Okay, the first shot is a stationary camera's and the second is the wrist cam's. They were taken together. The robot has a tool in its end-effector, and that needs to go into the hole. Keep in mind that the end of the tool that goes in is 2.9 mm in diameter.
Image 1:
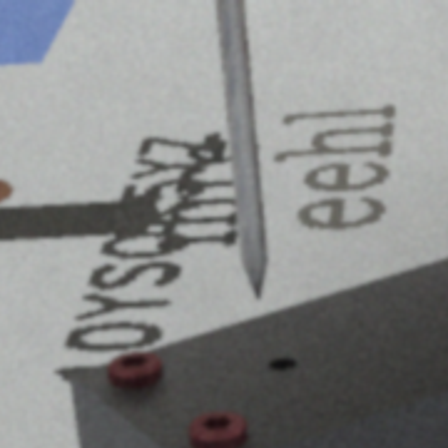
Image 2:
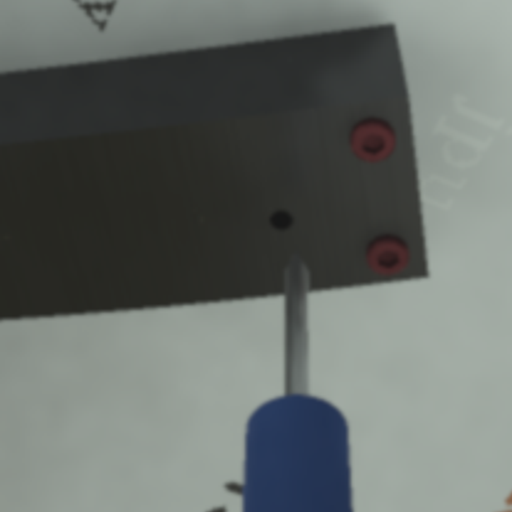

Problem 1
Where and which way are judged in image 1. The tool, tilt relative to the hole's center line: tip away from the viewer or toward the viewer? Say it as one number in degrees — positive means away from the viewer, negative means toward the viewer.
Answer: 0

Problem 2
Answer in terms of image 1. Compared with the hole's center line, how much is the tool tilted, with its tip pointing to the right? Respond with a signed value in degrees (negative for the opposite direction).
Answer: 0

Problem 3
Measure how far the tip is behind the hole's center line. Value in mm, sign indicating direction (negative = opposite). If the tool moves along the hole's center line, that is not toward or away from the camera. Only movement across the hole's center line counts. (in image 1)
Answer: -0.5
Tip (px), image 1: (258, 299)
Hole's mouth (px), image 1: (282, 364)
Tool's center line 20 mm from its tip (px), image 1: (240, 116)
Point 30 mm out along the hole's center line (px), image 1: (258, 93)
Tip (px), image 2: (296, 253)
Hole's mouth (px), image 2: (281, 220)
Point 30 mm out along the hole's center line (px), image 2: (279, 356)
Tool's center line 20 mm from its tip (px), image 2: (296, 346)
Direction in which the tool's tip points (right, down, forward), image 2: [-0.01, -0.35, 0.94]
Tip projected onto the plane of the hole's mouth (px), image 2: (295, 221)
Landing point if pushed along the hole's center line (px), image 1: (264, 367)

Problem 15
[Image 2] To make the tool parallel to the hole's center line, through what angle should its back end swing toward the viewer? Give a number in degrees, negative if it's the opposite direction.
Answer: 0
